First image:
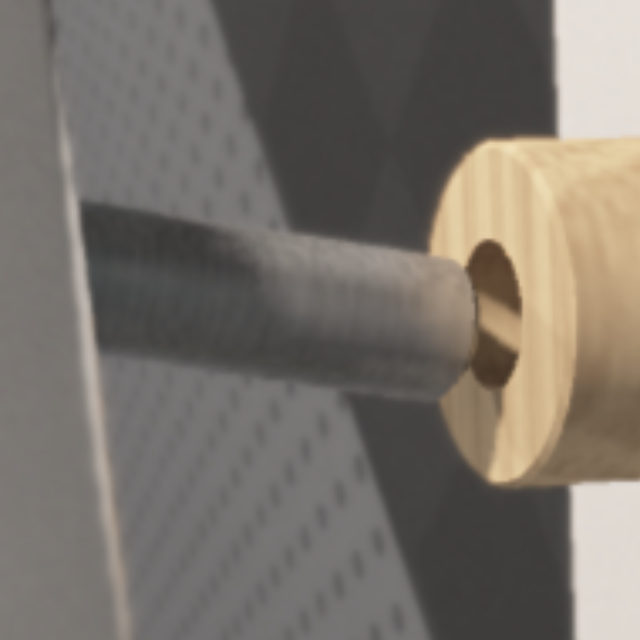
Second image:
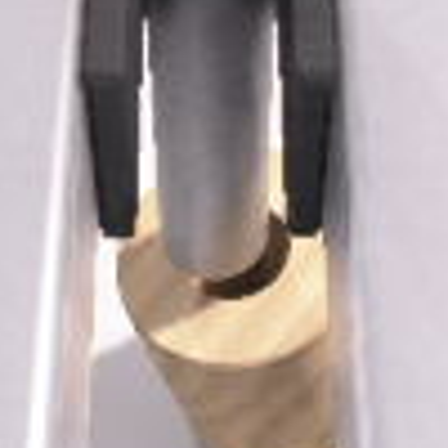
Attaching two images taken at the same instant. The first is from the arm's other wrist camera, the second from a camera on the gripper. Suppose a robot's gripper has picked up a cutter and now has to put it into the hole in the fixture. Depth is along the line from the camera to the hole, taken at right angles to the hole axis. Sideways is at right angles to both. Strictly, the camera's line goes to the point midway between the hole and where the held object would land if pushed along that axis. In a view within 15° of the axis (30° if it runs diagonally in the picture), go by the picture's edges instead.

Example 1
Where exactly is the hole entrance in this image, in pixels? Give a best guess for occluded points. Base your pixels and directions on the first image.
(489, 315)
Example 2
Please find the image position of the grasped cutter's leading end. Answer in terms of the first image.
(449, 332)
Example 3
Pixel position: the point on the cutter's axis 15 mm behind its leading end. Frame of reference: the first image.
(218, 297)
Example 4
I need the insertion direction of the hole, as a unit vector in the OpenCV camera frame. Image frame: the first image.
[0.99, -0.05, 0.12]
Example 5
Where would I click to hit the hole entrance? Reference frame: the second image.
(236, 249)
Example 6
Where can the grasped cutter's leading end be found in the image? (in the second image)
(213, 238)
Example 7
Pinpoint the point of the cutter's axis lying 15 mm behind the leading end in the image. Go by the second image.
(212, 129)
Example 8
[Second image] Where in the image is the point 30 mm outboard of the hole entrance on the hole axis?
(149, 40)
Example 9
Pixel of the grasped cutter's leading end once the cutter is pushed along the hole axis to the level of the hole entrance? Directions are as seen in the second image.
(218, 250)
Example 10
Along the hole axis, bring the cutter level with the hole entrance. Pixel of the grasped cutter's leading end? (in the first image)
(482, 330)
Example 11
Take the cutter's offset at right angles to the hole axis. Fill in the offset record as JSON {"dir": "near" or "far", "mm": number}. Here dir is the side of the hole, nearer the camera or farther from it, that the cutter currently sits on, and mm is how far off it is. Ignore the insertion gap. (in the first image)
{"dir": "far", "mm": 1}
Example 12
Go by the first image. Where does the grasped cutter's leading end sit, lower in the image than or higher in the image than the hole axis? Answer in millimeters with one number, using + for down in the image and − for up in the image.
1
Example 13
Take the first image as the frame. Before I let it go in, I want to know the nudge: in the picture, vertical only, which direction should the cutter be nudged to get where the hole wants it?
Up
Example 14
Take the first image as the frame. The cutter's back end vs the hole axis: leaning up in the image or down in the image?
up
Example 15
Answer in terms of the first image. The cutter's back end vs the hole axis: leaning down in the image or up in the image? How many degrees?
10.1° up
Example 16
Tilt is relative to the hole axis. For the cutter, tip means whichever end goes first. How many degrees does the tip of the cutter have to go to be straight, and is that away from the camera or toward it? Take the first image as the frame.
6.6°, toward the camera
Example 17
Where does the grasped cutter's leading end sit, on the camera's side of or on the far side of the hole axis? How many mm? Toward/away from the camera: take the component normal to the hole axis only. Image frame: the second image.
1 mm to the far side
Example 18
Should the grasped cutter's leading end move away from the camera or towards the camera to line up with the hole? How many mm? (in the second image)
1 mm towards
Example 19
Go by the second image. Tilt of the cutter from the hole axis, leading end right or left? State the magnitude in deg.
12.1° left
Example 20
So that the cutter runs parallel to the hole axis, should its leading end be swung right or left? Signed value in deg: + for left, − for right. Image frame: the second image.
-12.1
